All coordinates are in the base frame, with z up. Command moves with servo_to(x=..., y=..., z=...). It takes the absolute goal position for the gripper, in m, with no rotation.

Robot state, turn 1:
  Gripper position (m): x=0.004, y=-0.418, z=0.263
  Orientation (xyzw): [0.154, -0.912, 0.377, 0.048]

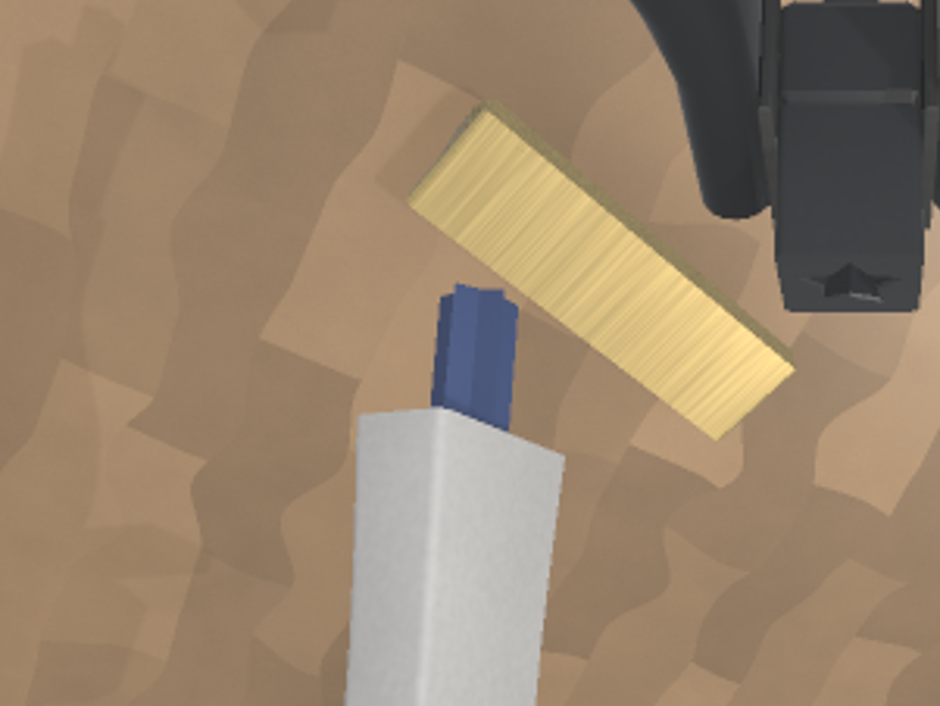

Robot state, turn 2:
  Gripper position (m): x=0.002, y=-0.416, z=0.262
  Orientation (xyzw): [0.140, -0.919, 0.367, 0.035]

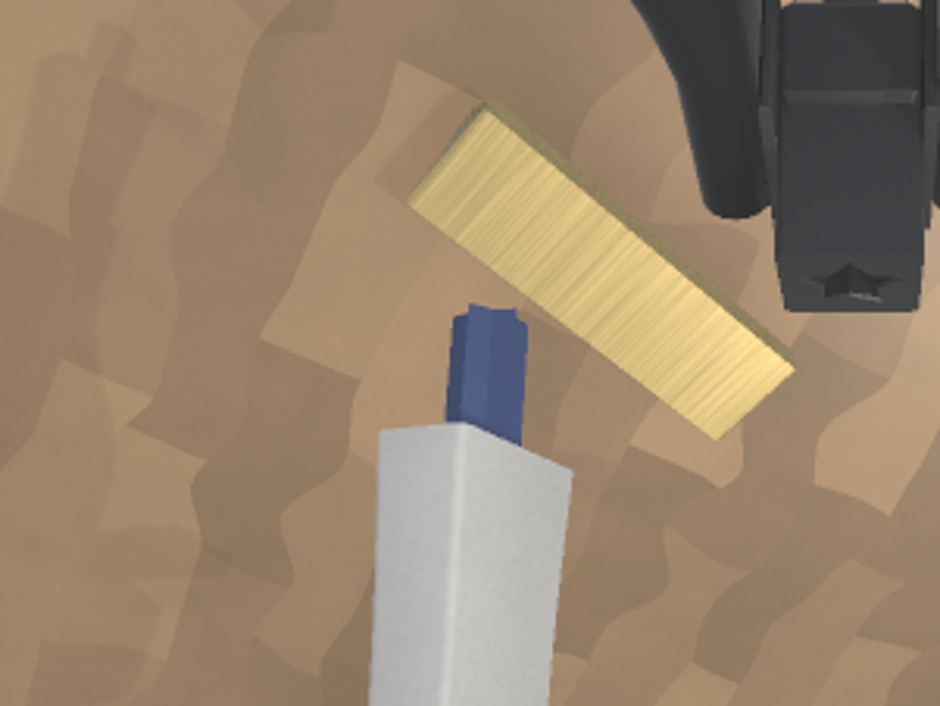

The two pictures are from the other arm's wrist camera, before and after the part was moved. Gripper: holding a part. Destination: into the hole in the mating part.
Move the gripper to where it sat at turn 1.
servo_to(x=0.004, y=-0.418, z=0.263)
